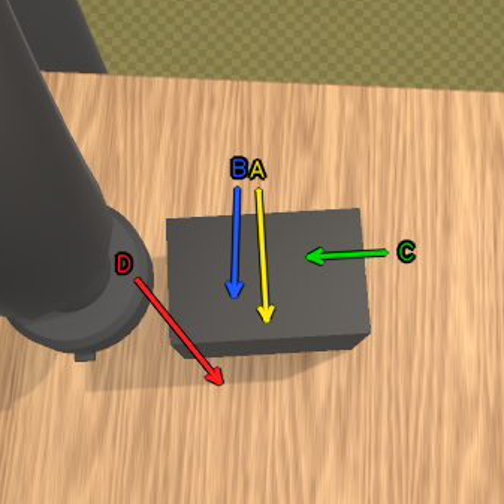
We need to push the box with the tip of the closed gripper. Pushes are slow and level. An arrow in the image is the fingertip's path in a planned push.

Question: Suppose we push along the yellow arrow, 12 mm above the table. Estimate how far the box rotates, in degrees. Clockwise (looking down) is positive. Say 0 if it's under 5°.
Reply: 0
